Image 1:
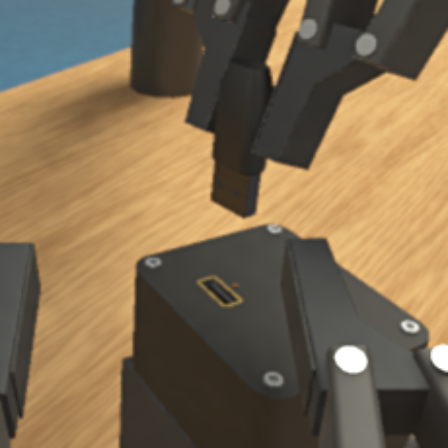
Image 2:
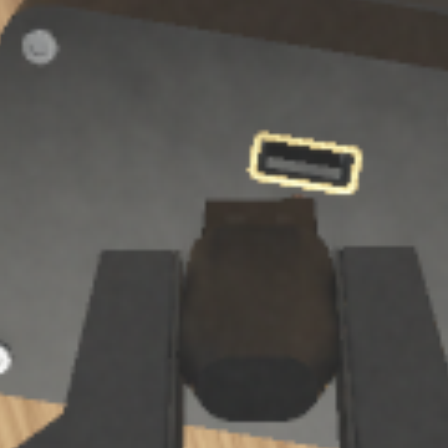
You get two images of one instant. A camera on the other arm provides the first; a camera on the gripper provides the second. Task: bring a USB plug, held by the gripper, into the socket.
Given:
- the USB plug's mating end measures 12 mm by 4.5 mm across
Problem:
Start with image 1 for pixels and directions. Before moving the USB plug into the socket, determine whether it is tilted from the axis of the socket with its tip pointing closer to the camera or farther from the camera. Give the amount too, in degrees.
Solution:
closer, 1°
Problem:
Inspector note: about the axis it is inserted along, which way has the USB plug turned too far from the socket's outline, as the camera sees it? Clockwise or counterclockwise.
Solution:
counterclockwise
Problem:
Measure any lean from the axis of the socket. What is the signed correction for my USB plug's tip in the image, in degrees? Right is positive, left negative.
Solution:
2°
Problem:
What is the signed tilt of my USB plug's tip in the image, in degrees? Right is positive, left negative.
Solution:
-2°
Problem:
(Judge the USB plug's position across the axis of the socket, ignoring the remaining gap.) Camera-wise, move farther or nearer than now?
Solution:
Farther
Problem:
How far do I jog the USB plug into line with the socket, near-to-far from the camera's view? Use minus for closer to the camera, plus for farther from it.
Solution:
+6.8 mm
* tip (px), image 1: (232, 207)
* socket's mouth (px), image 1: (219, 291)
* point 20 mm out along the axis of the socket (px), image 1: (224, 226)
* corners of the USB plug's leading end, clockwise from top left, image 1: (209, 200), (221, 196), (256, 215), (244, 220)
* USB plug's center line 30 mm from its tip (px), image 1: (246, 94)
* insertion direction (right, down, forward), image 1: [-0.03, 0.93, 0.37]
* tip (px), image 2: (260, 217)
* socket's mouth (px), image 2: (305, 163)
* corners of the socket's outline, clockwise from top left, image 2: (261, 138), (355, 154), (348, 188), (254, 173)
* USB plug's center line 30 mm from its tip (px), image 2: (258, 347)
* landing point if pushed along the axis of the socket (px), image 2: (260, 134)
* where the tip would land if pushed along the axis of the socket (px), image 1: (224, 306)
